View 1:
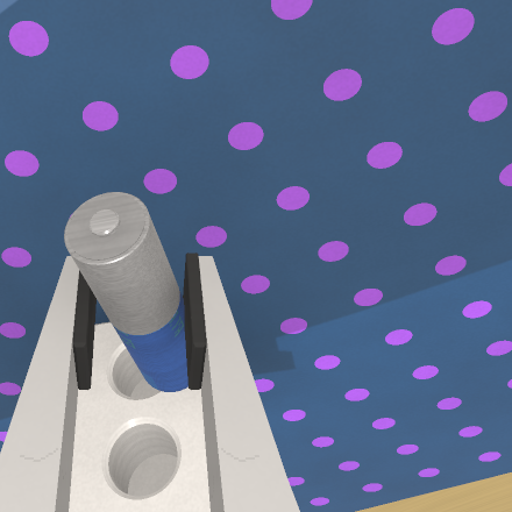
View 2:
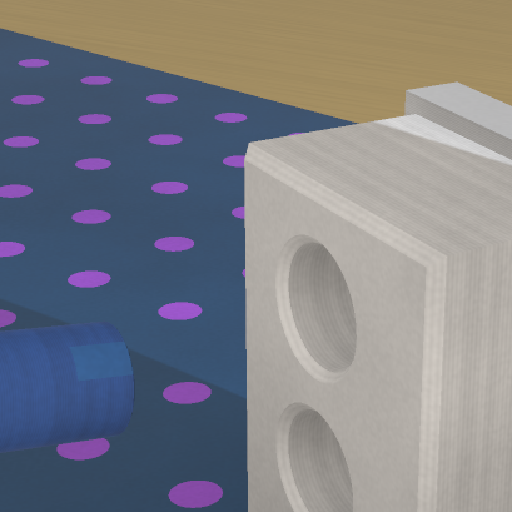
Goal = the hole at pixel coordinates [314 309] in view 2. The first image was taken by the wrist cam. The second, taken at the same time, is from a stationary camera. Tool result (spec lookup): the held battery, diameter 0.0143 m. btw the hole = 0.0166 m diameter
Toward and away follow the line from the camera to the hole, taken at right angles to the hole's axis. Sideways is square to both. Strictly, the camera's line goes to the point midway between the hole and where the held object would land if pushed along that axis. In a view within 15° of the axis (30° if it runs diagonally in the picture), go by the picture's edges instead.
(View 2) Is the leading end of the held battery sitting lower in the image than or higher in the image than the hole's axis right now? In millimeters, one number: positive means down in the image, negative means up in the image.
+2.1

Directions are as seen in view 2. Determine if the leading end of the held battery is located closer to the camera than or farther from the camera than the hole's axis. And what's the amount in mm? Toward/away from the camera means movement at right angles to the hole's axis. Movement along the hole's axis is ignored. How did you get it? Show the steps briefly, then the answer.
View 2: tip at (111, 378), hole at (314, 309)
View 1: tip at (172, 360), hole at (141, 456)
Let g be the gap along the axis, d the offset away from view 2's camera, and s the offset downward in view 2
s ≈ 2.1 mm
In view 2 it looks 26.1 mm out along the axis: 0.88 g + 0.48 d = 26.1
In view 1 it looks 16.0 mm across the axis (right is positive): 1.0 d + 0.02 s = 16.0
Solving: g = 21.0 mm, d = 16.0 mm
Final answer: 16.0 mm farther

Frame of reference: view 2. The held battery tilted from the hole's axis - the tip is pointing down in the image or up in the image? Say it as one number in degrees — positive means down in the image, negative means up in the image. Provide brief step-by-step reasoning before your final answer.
Tip at (111, 378)
10 mm back along its center line: (32, 388)
If it were straight, that would be at (33, 398)
The difference has a component of 10.6 px up in the image
At about 8.34 px/mm, that's 10.6 / 8.34 = 1.3 mm
Its back end leans asin(1.3 / 10) = 7° that way, so its tip points down in the image
Final answer: +7

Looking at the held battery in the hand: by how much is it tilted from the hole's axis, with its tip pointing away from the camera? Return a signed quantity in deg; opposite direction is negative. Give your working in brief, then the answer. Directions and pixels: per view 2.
Tip at (111, 378)
10 mm back along its center line: (32, 388)
If it were straight, that would be at (33, 398)
The difference has a component of 1.2 px closer to the camera
At about 2.83 px/mm, that's 1.2 / 2.83 = 0.4 mm
Its back end leans asin(0.4 / 10) = 2° that way, so its tip points farther from the camera
Final answer: +2

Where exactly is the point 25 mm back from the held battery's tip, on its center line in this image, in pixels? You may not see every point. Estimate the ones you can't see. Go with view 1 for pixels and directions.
(144, 303)

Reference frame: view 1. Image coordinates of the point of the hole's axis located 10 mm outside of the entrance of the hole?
(128, 435)

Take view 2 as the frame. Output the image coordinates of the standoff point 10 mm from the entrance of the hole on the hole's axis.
(242, 327)

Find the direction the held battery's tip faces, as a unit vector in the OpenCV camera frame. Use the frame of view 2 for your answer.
[0.76, -0.07, 0.64]

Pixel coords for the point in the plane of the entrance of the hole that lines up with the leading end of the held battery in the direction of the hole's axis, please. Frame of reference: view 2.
(261, 339)

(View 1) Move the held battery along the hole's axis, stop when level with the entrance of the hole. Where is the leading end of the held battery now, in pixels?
(194, 409)

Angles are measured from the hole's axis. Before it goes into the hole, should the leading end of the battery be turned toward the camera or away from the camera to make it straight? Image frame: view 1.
toward

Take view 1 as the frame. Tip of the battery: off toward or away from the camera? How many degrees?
Away, 7°
